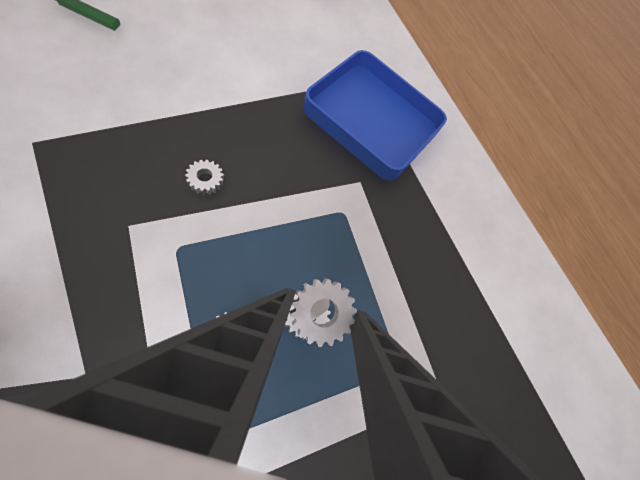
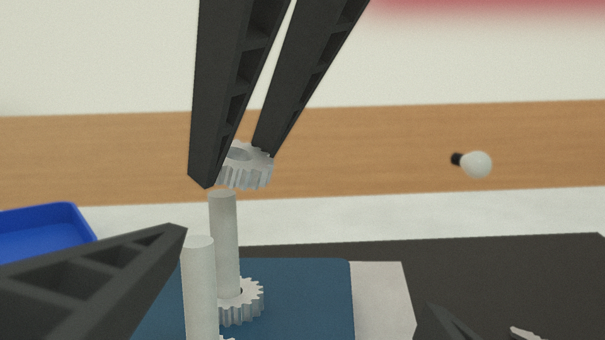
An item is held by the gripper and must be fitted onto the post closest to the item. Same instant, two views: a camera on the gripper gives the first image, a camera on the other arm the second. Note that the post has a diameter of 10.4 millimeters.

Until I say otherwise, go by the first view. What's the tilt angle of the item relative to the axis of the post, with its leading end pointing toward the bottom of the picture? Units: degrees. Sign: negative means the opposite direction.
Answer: -17
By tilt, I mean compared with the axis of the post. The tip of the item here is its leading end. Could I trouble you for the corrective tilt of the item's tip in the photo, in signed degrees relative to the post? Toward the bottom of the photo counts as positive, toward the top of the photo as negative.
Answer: +17°
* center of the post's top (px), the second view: (221, 193)
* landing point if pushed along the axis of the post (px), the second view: (232, 194)
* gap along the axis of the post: 8.8 mm
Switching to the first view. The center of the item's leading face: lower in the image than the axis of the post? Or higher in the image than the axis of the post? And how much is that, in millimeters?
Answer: lower, 4.8 mm
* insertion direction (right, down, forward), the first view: [-0.19, 0.32, 0.93]
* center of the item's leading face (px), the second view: (231, 171)
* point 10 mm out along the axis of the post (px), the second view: (220, 167)
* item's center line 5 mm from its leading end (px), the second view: (234, 159)
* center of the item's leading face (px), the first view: (321, 310)
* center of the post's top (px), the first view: (319, 302)
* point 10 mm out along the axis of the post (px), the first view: (322, 299)
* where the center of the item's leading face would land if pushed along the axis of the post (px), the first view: (318, 312)
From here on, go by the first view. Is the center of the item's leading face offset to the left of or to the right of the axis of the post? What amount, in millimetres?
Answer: left, 0.3 mm
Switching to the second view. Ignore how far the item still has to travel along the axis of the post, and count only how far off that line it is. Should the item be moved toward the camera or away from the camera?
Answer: away from the camera
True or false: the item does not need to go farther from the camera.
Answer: False
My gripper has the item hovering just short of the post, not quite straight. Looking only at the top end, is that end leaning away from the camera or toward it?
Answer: Toward the camera.
